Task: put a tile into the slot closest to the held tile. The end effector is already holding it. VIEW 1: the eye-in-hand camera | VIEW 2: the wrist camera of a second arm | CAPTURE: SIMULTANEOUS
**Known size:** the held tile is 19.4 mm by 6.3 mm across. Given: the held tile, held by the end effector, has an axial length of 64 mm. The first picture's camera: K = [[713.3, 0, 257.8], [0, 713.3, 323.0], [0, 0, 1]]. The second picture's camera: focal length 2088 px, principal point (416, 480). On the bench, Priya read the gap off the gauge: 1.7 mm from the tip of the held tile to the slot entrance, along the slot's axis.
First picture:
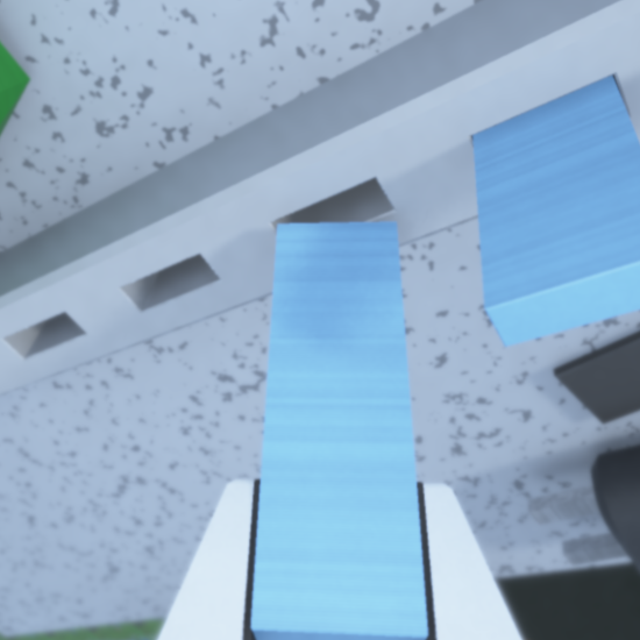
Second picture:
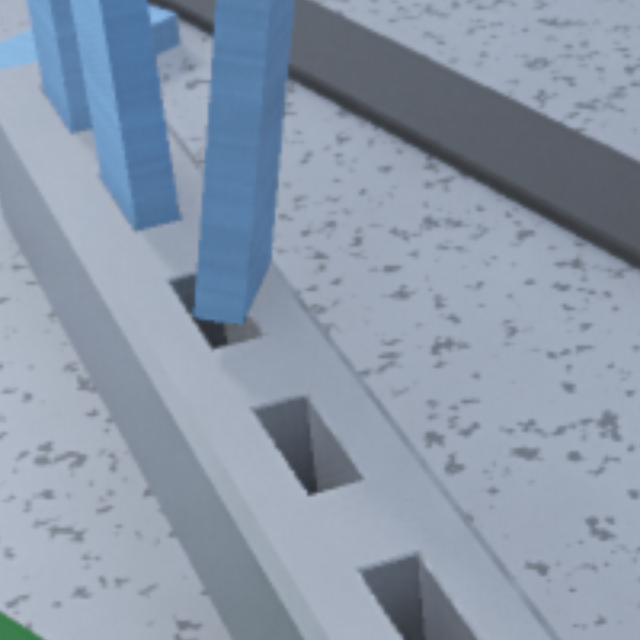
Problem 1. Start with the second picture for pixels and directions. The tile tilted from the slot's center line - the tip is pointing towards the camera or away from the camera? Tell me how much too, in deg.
towards, 3°

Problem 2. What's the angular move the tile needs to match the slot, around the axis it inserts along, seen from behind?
29 degrees counterclockwise

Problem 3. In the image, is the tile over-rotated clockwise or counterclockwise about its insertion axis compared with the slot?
clockwise

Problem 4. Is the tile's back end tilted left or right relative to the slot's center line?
right

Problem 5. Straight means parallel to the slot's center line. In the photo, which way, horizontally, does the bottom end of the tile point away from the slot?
Left
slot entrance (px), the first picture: (330, 217)
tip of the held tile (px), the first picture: (336, 235)
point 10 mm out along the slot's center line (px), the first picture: (323, 253)
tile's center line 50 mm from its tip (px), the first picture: (337, 524)
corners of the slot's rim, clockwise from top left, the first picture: (270, 223), (375, 178), (394, 210), (290, 252)
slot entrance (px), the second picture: (214, 306)
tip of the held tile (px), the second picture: (233, 290)
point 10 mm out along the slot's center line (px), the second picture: (205, 237)
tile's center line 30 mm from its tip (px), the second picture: (251, 66)
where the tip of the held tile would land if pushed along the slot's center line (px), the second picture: (235, 301)
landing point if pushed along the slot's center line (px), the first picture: (337, 229)

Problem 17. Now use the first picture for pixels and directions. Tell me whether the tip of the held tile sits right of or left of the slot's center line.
right

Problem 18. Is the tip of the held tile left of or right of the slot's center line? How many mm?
right, 2 mm

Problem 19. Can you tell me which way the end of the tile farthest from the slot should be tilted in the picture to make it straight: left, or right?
Left

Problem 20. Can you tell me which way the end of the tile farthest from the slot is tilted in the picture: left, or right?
Right
